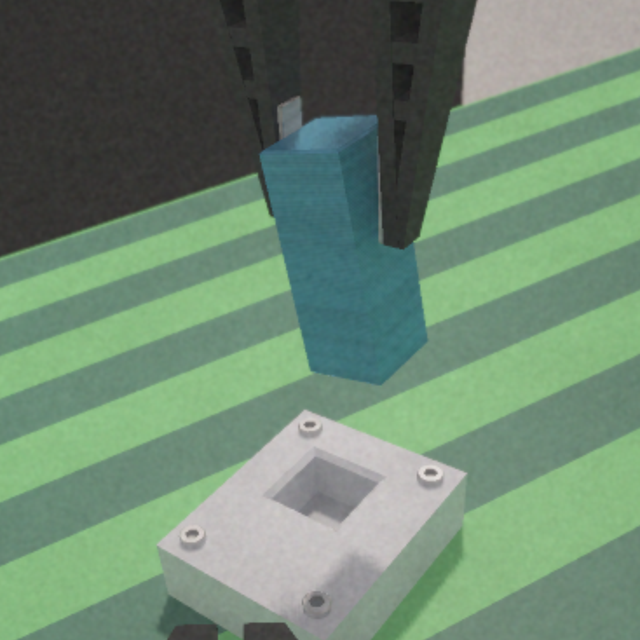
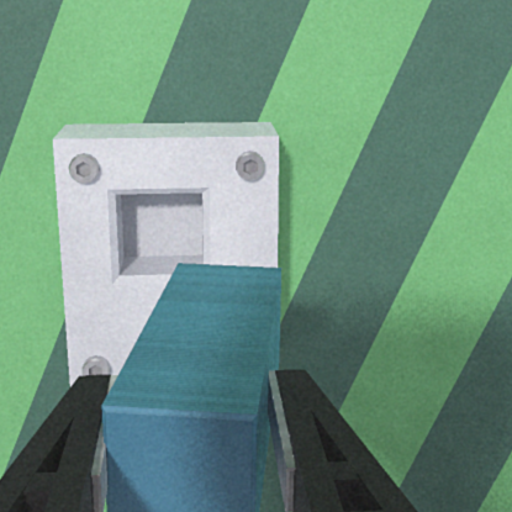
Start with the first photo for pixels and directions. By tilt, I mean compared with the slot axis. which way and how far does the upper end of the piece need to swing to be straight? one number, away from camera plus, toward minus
-5°

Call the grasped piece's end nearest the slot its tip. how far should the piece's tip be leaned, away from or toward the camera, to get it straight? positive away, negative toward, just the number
+5°

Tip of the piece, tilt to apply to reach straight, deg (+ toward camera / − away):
-5°

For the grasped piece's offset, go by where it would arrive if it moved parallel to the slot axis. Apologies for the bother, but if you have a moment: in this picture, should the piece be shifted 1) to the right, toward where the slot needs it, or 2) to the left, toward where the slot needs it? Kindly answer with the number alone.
2

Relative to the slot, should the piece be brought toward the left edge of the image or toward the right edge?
It should be brought toward the left edge.

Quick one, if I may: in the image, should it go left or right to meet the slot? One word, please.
left

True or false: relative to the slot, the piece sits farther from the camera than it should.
False

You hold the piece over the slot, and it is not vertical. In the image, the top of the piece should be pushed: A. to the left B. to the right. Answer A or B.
B
